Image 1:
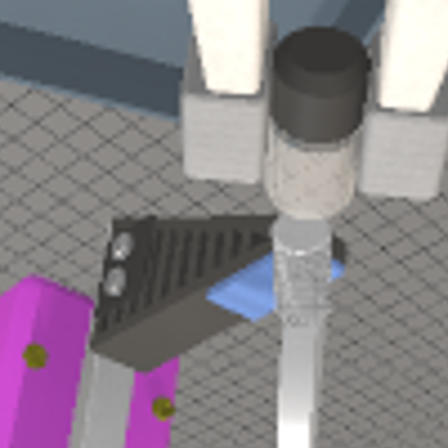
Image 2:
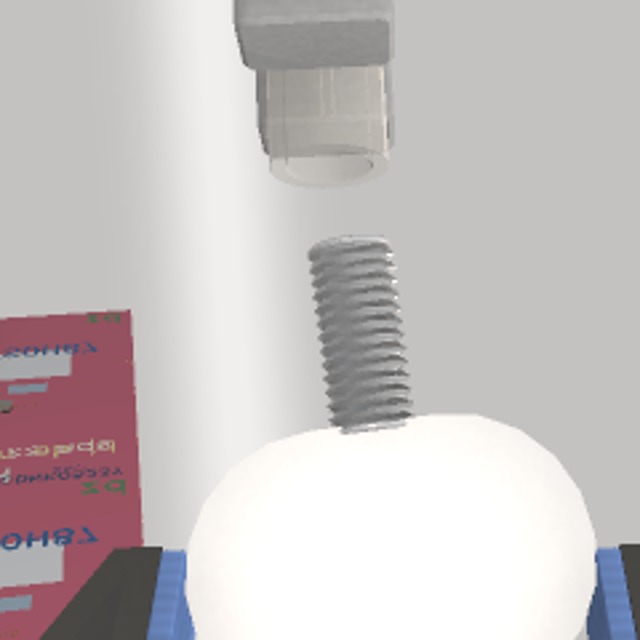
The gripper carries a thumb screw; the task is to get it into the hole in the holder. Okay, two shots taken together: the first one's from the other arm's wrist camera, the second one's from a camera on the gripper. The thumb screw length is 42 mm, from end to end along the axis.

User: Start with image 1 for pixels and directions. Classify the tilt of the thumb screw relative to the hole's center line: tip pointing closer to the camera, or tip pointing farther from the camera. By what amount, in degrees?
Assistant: 5° farther
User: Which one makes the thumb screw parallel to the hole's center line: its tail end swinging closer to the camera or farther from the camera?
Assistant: farther
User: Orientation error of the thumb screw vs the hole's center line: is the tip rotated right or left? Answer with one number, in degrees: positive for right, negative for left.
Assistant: -4
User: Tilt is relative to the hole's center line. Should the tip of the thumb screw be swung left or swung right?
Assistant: It should be swung right.
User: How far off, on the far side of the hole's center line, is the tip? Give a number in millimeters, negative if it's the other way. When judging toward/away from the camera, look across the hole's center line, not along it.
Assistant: -1.5
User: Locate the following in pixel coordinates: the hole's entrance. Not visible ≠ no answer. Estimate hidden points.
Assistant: [310, 184]
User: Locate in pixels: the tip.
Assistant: [301, 230]
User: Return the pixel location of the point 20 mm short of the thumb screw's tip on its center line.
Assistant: [302, 318]
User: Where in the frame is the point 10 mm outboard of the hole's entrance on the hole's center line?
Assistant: [305, 229]
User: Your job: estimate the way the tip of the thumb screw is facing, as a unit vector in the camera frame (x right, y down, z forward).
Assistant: [0.02, -0.62, -0.78]
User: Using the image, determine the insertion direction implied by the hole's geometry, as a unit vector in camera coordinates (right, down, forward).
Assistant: [0.09, -0.55, -0.83]
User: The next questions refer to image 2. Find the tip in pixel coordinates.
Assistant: [349, 245]
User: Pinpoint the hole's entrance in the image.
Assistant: [329, 167]
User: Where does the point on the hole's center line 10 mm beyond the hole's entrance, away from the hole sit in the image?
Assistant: [333, 268]
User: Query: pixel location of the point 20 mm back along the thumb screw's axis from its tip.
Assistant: [377, 460]
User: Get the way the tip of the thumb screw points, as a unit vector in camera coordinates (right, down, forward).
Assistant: [-0.13, -0.97, 0.19]
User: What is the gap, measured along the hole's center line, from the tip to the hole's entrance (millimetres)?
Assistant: 8.1
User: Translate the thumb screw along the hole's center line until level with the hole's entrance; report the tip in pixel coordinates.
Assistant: [345, 163]
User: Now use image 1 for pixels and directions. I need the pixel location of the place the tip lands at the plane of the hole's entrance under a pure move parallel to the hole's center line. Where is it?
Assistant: [304, 193]
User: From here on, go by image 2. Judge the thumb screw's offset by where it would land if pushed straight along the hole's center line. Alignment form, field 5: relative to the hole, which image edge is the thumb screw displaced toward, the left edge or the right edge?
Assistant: Right edge
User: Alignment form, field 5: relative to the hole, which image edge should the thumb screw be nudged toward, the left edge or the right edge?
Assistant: Left edge
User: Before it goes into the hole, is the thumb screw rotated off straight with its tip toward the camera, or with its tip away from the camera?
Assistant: It's rotated with its tip toward the camera.
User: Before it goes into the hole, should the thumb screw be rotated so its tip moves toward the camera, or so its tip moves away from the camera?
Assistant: It should be rotated so its tip moves away from the camera.
